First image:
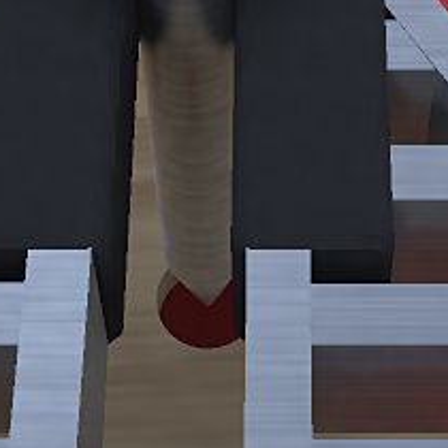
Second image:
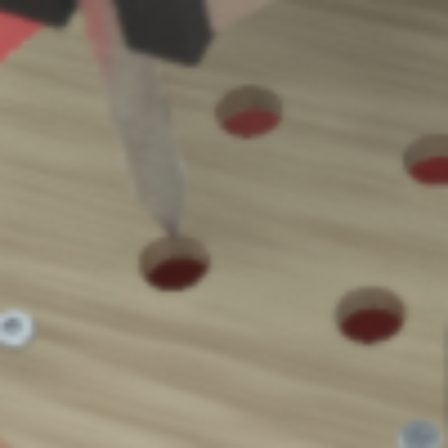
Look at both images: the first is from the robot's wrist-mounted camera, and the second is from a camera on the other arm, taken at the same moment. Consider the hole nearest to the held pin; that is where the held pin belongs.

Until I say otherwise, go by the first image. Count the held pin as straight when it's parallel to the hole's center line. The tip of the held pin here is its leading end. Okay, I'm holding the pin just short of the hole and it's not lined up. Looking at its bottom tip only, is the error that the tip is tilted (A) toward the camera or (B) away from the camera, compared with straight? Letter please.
A
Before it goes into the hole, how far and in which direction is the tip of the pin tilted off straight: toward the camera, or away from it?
2° toward the camera
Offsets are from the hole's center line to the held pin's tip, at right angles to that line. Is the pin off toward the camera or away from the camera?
toward the camera
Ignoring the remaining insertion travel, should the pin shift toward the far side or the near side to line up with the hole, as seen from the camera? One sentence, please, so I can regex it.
It should shift toward the far side.
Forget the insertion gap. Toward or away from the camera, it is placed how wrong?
Too much toward the camera
